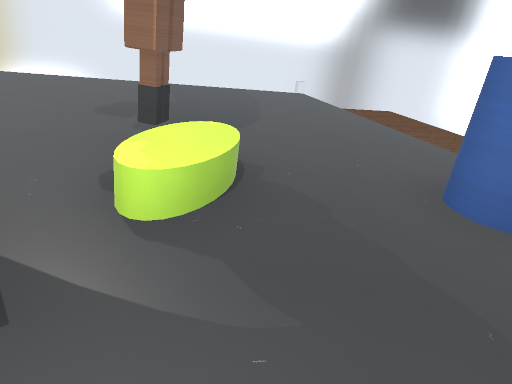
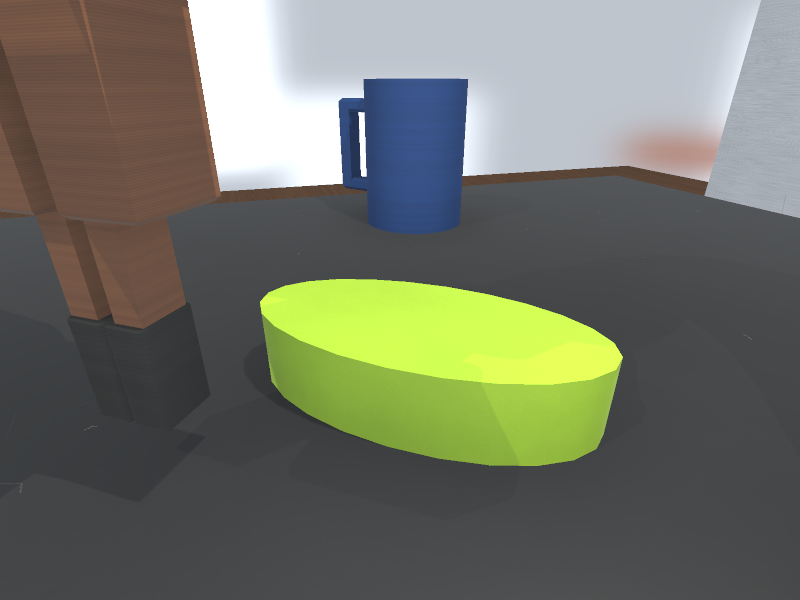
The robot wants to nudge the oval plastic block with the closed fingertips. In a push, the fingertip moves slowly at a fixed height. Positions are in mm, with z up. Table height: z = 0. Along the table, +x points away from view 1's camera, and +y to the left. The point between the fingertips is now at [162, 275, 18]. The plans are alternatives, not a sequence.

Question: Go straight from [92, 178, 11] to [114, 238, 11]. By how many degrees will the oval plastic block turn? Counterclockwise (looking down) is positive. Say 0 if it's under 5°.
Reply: 23

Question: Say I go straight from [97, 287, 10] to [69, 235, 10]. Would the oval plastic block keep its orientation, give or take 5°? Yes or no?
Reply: No

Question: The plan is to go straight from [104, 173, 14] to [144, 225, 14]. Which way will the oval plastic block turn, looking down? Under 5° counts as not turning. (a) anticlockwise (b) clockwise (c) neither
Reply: a

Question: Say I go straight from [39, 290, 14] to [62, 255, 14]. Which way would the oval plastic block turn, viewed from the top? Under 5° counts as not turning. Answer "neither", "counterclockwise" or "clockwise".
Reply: counterclockwise

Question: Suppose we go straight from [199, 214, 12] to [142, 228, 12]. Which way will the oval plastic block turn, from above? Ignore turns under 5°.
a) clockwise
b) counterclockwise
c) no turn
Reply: c

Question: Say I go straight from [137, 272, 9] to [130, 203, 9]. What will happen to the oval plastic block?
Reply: It slides, and turns clockwise by about 45° (seen from above).
